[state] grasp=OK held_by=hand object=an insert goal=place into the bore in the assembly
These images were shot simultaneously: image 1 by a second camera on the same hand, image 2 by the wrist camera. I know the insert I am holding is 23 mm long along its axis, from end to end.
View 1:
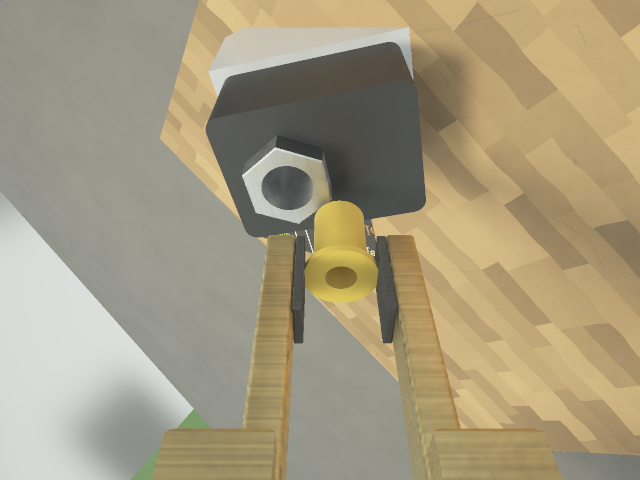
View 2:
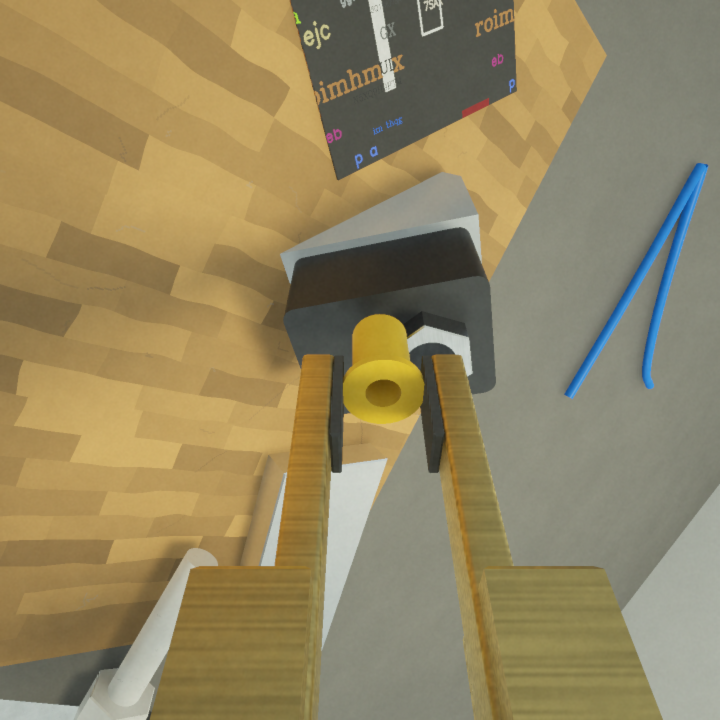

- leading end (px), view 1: (339, 220)
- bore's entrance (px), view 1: (287, 188)
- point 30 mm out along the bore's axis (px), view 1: (280, 259)
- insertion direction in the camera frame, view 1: [0.00, -0.64, 0.77]
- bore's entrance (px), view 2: (430, 363)
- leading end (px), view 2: (379, 337)
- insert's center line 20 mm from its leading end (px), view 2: (382, 384)
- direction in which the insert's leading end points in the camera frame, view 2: [-0.01, -0.60, 0.80]
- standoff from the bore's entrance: 1.3 mm
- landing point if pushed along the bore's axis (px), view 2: (379, 334)
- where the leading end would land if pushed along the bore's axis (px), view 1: (339, 217)
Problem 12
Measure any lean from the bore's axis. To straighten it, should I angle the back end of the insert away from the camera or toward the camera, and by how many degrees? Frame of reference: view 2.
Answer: Away from the camera, 2 degrees
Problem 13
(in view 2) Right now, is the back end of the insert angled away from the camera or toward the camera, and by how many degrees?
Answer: Toward the camera, 2 degrees
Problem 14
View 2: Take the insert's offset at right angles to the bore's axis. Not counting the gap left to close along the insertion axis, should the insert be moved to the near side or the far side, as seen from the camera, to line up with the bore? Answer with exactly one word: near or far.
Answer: far
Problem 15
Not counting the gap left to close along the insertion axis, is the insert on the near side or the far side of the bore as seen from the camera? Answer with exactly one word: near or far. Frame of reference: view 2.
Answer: near
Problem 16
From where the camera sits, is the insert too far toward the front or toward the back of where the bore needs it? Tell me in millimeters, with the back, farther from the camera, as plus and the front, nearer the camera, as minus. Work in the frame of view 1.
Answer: +9.9 mm
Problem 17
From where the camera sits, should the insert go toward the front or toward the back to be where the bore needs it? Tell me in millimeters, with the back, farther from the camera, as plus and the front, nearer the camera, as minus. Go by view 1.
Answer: -9.9 mm
